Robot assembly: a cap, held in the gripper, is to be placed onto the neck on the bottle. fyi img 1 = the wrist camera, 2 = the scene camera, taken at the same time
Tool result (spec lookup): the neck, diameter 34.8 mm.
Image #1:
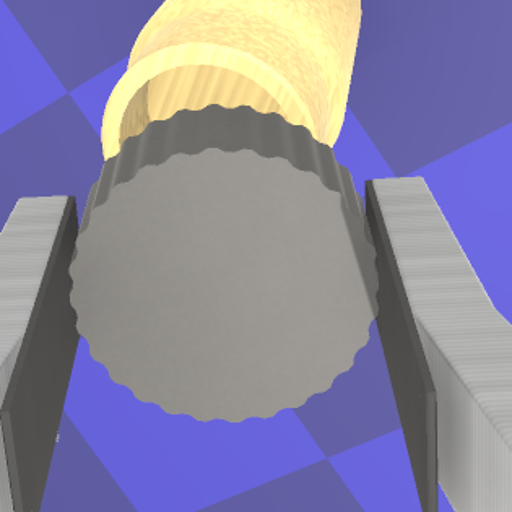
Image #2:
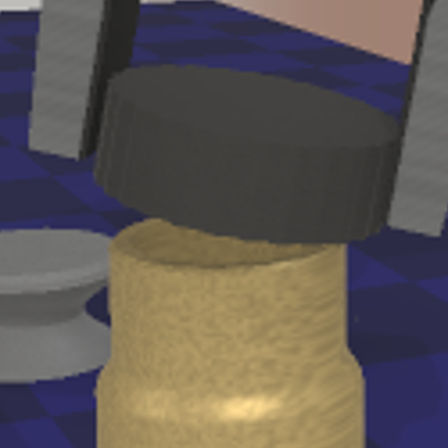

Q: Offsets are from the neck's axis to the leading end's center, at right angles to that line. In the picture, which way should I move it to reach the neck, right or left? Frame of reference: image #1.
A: left
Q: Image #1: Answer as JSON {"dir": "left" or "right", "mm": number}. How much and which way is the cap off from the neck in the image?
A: {"dir": "right", "mm": 7}
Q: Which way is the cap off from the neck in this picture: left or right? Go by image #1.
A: right
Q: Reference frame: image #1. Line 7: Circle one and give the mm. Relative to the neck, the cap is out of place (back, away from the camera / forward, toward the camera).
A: Back, away from the camera, 7 mm
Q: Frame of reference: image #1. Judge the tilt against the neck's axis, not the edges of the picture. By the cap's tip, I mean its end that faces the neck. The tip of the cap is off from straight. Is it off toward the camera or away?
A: away
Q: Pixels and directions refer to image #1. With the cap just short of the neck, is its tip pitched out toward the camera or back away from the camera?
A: Back away from the camera
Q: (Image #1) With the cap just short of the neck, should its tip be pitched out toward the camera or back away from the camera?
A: Out toward the camera
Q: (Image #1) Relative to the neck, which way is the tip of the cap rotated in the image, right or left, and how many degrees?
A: Left, 11 degrees
